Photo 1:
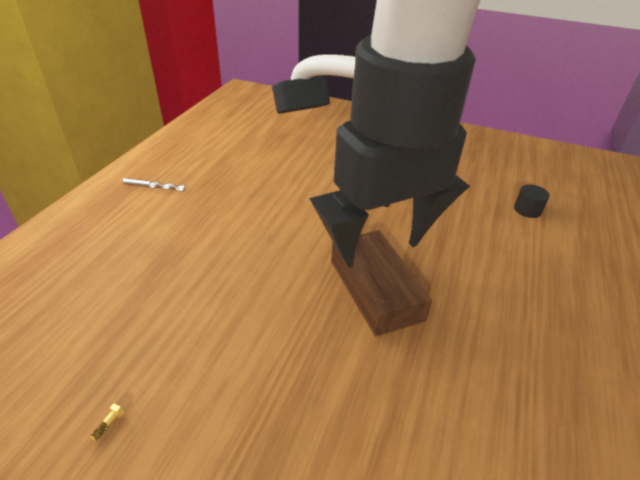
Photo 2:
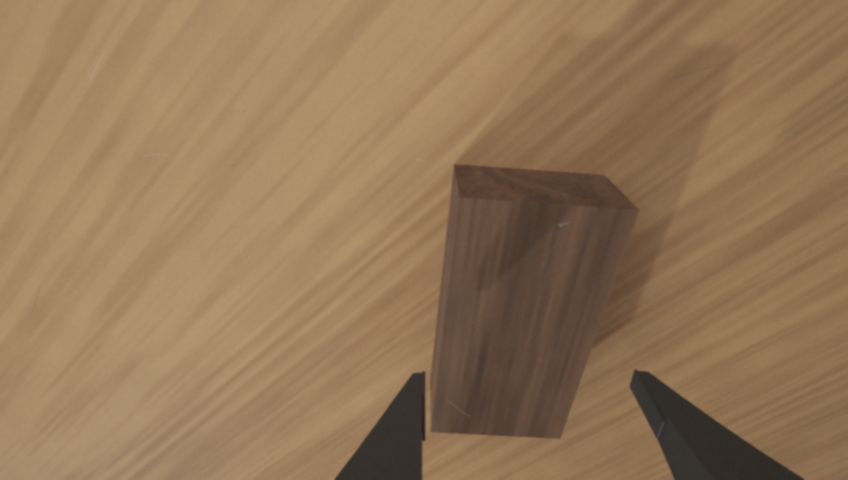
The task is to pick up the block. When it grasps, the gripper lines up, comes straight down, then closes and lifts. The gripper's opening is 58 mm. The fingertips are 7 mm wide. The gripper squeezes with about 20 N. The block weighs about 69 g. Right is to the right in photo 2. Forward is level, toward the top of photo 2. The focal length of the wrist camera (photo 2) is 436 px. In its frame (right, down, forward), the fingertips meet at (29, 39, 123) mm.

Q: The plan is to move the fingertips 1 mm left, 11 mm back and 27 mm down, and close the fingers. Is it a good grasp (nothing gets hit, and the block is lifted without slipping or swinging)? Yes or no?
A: Yes

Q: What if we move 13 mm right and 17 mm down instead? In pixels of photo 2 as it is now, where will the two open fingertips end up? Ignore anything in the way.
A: (465, 337) and (648, 335)

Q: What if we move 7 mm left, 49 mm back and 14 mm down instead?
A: (407, 446) and (566, 445)
